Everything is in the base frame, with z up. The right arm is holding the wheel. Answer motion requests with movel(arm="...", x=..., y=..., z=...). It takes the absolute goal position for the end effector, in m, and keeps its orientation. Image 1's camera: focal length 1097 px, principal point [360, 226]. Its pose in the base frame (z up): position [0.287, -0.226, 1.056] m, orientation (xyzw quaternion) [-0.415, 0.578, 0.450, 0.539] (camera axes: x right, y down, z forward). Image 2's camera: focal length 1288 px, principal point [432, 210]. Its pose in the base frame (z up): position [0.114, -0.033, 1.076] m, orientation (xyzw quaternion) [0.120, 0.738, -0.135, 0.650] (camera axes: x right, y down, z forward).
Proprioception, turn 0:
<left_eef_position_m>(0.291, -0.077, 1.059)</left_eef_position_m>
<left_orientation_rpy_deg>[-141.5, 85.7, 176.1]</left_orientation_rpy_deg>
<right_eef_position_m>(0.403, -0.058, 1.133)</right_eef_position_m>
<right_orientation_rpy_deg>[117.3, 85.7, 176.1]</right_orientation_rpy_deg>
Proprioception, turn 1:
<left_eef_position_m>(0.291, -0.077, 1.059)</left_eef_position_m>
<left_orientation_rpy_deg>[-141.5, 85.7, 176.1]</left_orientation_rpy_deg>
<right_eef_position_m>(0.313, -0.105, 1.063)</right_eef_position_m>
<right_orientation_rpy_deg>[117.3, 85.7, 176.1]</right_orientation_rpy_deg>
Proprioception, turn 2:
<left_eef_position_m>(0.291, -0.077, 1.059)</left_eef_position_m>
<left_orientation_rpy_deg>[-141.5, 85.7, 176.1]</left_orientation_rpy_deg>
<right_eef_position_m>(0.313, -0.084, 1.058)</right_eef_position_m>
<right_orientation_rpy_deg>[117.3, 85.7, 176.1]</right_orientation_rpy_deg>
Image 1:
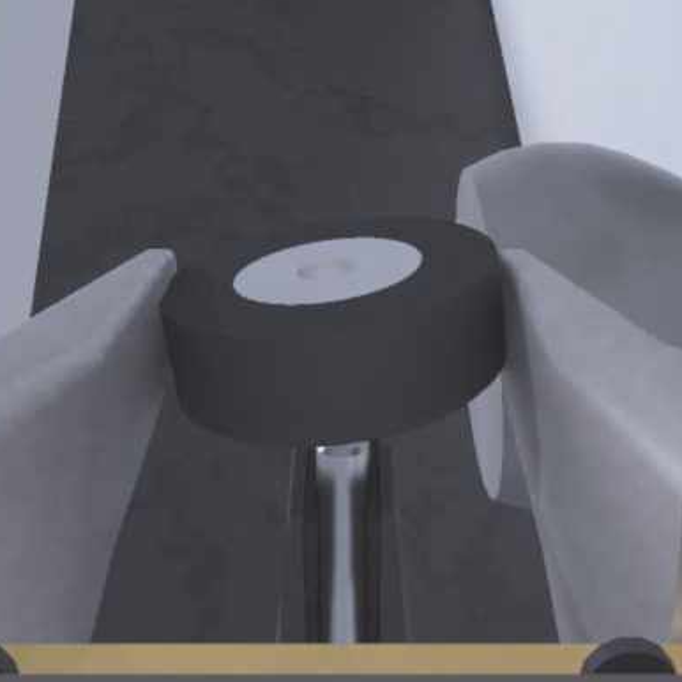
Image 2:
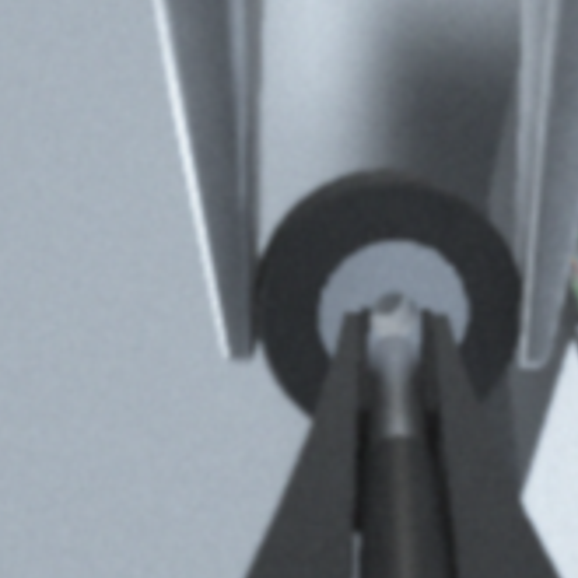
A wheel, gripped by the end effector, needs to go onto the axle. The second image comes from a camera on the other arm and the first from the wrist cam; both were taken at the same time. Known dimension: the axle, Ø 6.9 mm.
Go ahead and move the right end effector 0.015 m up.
movel(arm="right", x=0.313, y=-0.084, z=1.073)

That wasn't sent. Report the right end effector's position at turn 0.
(0.403, -0.058, 1.133)
